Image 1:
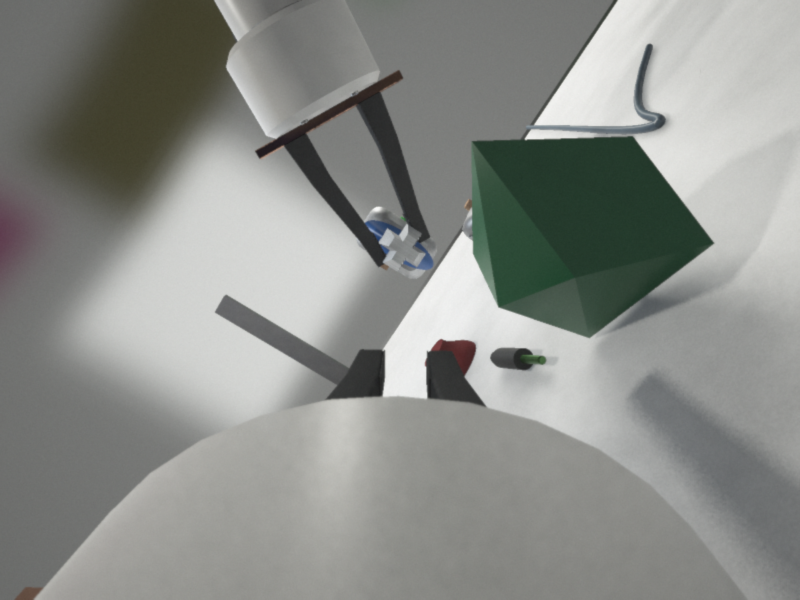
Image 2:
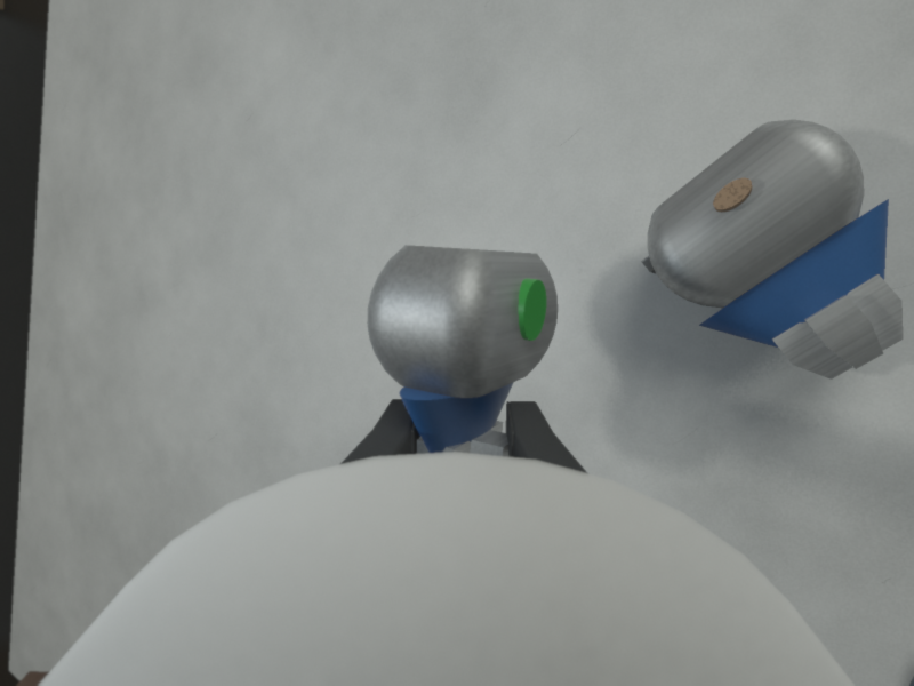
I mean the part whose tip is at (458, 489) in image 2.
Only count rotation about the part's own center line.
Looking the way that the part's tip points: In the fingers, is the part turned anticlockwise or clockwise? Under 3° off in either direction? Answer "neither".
Clockwise
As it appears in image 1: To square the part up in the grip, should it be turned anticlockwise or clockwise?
Clockwise
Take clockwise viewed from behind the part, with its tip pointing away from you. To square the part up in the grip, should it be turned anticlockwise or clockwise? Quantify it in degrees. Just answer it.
Anticlockwise, 28°
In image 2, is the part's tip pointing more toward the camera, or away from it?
Away
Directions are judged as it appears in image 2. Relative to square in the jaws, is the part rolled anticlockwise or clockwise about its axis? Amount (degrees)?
Clockwise, 28°
